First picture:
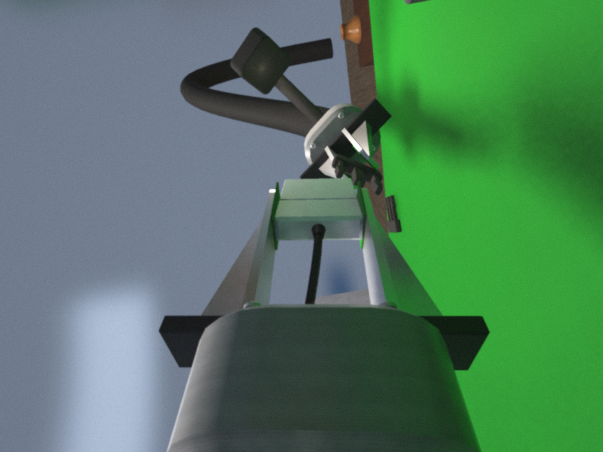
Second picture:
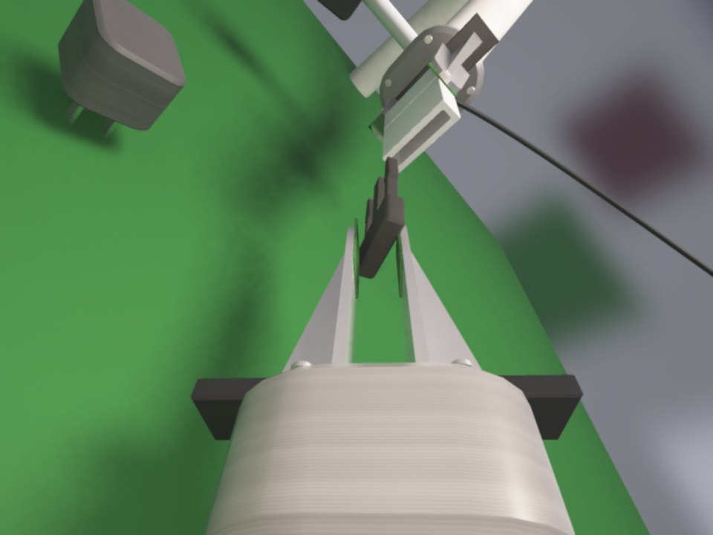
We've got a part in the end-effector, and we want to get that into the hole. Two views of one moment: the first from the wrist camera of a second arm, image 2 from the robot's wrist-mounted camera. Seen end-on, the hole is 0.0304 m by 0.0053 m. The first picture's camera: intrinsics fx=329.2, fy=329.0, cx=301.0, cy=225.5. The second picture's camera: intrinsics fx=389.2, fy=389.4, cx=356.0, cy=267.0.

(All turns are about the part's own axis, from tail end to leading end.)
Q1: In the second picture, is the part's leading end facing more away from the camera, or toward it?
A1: Away

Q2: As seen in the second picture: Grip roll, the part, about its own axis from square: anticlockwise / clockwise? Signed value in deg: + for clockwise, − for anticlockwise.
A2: 22

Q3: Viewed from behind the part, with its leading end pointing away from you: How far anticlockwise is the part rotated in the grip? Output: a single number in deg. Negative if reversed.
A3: -22
